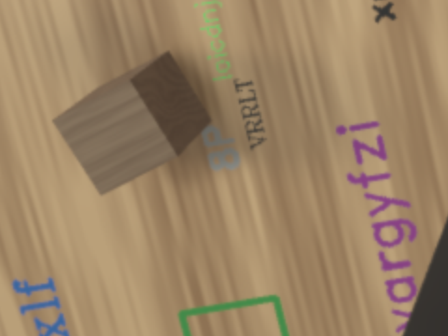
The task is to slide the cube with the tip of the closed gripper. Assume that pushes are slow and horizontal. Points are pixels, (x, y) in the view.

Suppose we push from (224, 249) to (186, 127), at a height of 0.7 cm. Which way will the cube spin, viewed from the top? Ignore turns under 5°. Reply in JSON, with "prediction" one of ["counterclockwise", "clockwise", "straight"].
{"prediction": "counterclockwise"}
